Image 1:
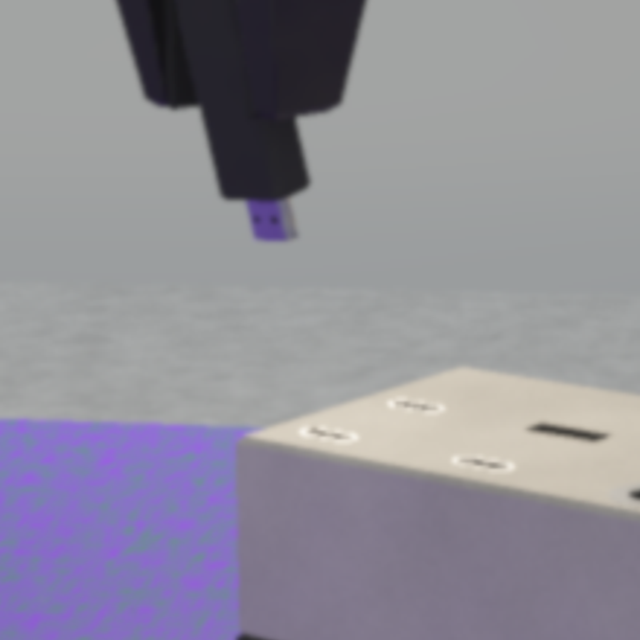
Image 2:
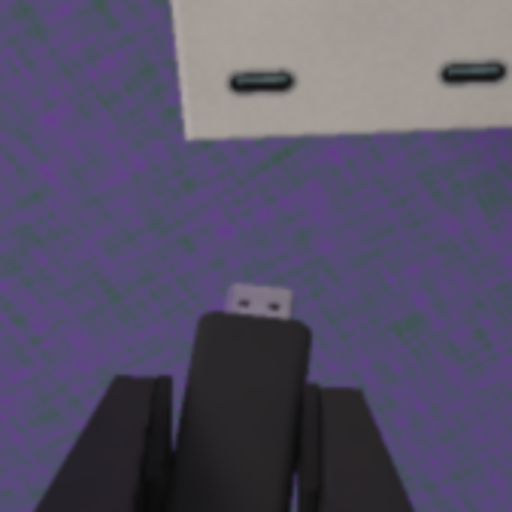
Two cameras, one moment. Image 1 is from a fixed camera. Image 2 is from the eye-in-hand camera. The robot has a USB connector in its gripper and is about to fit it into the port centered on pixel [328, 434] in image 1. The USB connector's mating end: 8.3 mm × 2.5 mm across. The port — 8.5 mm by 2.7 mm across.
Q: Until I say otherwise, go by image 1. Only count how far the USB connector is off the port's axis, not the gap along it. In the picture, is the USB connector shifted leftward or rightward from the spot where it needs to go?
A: It's shifted leftward.
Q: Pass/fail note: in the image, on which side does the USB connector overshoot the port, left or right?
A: Left
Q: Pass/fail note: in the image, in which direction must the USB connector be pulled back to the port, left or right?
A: Right
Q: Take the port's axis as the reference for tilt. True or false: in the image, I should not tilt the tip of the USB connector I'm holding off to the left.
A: False
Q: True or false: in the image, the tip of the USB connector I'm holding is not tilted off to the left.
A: True
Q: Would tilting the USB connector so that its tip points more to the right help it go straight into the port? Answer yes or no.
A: no
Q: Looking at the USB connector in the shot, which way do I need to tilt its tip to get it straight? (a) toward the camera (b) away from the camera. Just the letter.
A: a
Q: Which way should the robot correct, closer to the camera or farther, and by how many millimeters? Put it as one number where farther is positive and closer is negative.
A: +9.1 mm
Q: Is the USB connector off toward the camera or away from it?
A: toward
